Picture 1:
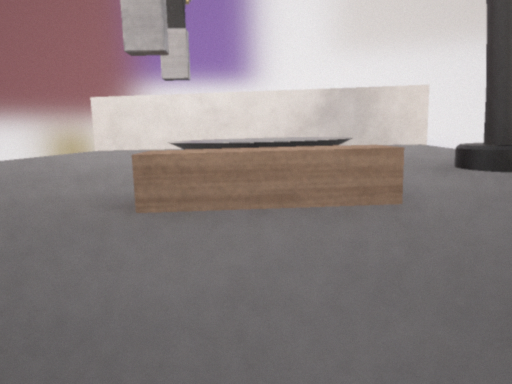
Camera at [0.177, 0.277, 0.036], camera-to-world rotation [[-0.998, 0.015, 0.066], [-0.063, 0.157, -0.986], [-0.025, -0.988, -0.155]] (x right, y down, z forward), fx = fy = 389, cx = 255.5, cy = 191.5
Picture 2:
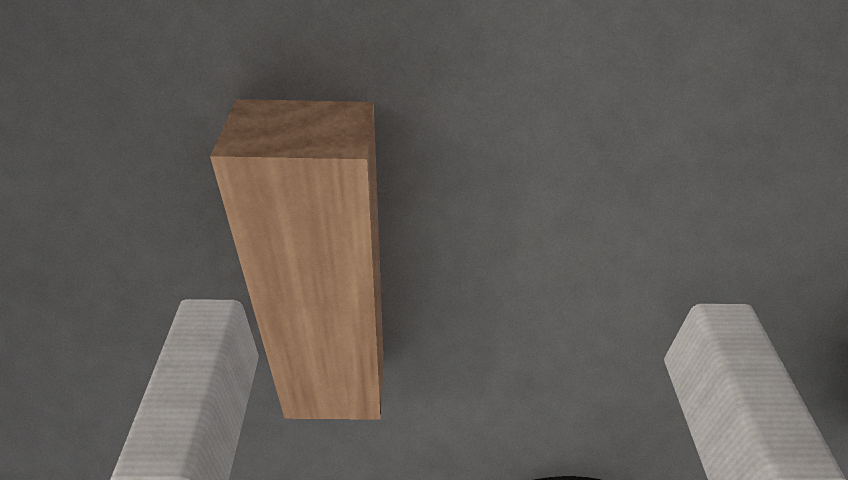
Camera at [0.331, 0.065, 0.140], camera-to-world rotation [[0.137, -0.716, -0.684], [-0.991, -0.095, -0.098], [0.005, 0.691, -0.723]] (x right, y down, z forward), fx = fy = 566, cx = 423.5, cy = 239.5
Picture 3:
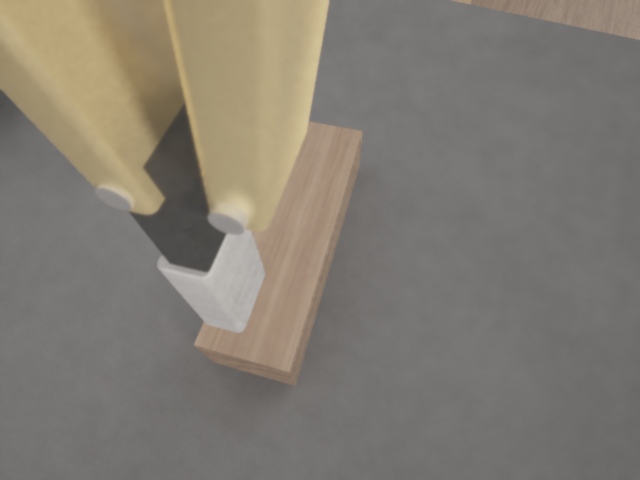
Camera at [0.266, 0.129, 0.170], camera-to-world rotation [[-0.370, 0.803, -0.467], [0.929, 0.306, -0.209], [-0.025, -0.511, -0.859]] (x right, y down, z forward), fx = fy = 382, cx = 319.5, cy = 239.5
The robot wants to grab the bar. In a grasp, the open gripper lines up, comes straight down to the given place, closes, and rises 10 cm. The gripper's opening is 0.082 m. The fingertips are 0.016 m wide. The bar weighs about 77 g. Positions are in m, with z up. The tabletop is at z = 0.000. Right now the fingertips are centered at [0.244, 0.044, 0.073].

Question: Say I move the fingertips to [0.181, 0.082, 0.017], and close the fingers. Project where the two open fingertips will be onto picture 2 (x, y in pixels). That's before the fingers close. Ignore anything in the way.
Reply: [187, 300] and [433, 302]

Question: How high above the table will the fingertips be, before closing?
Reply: 0.017 m

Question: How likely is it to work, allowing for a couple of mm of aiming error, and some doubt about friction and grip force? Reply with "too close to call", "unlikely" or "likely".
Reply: likely

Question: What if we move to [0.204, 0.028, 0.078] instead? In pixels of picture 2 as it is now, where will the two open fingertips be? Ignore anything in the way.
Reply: [330, 455] and [672, 456]

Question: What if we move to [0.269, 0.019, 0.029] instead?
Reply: [403, 112] and [767, 117]

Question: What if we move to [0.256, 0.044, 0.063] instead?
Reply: [259, 249] and [684, 254]

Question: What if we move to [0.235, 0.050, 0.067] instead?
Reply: [232, 329] and [621, 332]
